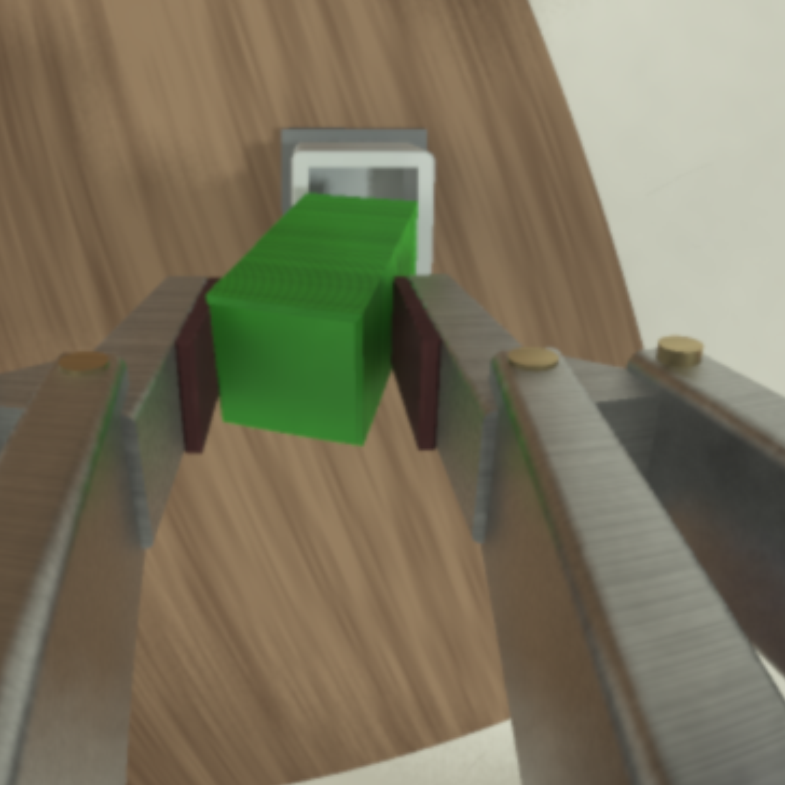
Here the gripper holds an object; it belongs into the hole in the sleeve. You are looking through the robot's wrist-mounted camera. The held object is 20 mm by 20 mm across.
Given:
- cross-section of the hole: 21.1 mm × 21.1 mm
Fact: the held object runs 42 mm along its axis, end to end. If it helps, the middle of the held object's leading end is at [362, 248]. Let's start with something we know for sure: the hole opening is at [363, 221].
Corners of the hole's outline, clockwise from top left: [308, 167], [418, 167], [416, 273], [309, 275]
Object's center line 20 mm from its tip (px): [331, 299]
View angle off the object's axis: 27°
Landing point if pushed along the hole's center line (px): [357, 236]
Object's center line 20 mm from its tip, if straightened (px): [373, 278]
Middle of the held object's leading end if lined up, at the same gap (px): [368, 232]
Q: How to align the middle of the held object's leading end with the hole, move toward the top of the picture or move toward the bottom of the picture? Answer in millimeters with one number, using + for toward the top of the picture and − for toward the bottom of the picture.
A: 3
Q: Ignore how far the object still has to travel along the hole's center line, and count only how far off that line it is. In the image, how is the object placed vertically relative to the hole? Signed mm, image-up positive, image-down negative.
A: -3 mm
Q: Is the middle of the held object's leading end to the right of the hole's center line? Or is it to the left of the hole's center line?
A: Left
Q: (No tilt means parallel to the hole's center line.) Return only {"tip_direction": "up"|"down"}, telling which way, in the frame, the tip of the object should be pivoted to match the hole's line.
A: {"tip_direction": "down"}
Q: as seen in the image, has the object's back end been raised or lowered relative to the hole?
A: it's been lowered.
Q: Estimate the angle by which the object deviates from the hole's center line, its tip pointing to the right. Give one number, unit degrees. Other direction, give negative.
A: 18
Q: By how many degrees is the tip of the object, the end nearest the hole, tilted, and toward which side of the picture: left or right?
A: 18° to the right
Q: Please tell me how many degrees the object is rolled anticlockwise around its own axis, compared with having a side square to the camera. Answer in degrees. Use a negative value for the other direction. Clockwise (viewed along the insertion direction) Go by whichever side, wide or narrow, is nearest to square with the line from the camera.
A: 29
